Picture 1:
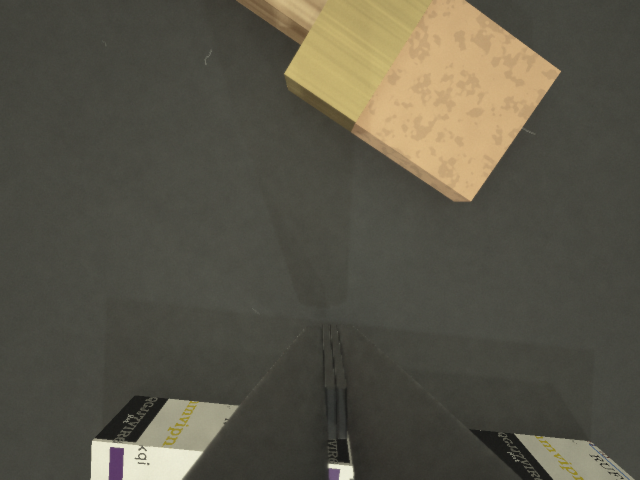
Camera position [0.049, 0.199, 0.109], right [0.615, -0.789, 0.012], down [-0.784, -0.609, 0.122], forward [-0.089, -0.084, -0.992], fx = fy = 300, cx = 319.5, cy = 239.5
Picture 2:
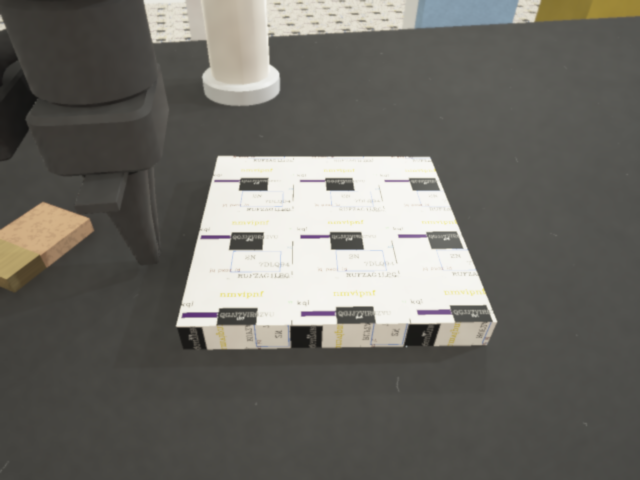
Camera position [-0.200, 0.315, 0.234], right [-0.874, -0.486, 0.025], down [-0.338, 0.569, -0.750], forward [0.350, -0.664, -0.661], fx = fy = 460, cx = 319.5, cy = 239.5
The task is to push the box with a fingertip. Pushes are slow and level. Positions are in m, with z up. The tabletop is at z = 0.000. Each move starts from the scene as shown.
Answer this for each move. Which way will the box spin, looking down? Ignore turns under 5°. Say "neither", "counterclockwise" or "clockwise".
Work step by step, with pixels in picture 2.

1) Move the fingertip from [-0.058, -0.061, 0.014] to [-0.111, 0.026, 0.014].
Center of mass: [330, 235]
Path: [375, 140] to [391, 204]
Looking along the push, its line passes 0.051 m left of the center of mass.
Pushing on the left turns it clockwise.
Answer: clockwise

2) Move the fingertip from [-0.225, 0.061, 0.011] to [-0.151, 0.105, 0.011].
Center of mass: [330, 235]
Path: [529, 287] to [401, 288]
Looking along the push, its line passes 0.053 m left of the center of mass.
Pushing on the left turns it clockwise.
Answer: clockwise

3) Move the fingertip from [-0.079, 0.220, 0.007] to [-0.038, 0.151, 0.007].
Center of mass: [330, 235]
Path: [203, 375] to [221, 272]
Looking along the push, its line passes 0.076 m left of the center of mass.
Pushing on the left turns it clockwise.
Answer: clockwise
